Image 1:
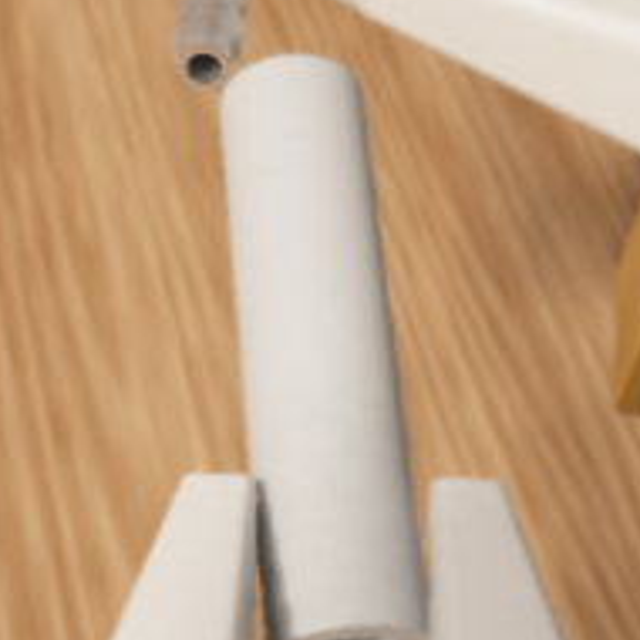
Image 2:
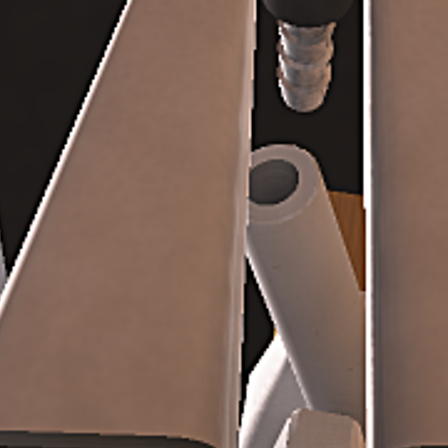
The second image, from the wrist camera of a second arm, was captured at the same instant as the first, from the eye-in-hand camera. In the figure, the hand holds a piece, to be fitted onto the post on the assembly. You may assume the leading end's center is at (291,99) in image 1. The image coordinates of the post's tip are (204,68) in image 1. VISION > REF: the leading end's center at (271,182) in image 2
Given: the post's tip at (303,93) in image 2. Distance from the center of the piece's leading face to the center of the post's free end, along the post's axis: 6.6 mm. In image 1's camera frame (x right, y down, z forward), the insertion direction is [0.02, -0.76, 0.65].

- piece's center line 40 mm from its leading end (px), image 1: (346,612)
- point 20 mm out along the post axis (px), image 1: (184,243)
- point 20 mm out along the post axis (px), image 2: (299,192)
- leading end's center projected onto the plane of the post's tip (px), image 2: (271,147)
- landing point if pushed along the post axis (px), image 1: (294,45)
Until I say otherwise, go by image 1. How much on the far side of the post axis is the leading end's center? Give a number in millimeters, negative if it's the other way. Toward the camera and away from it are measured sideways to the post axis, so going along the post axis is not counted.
-2.9
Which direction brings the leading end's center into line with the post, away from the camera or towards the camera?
away
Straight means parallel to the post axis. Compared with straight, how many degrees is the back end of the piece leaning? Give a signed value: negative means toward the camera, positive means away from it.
+15°
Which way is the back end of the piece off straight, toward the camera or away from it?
Away from the camera, by 15°.
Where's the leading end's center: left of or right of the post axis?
right
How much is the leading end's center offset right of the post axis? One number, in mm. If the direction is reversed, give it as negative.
6.7
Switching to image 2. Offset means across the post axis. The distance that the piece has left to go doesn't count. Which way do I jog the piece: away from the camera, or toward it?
away
